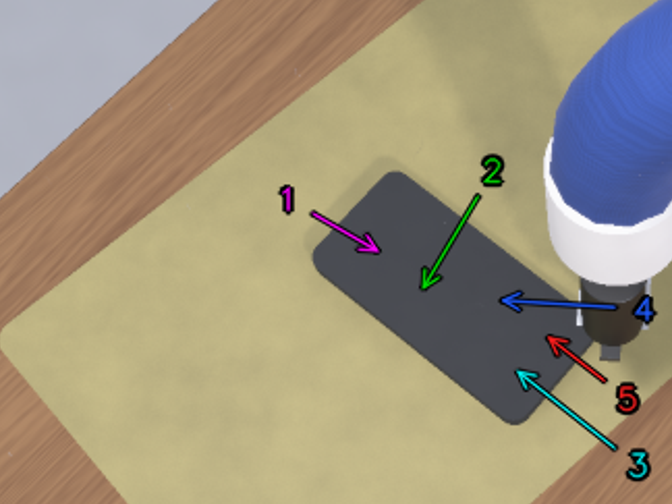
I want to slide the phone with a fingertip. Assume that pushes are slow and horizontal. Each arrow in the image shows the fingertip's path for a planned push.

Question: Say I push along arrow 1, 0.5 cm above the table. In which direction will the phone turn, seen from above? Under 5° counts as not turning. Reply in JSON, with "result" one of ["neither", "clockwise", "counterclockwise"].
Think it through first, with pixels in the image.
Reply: The push goes from (313, 213) to (376, 250).
In the image, it goes mostly right.
The center of mass is at (453, 294).
The push's line passes through the center of mass.
Pushing right, through the center of mass, slides it with almost no turn.
Answer: {"result": "neither"}
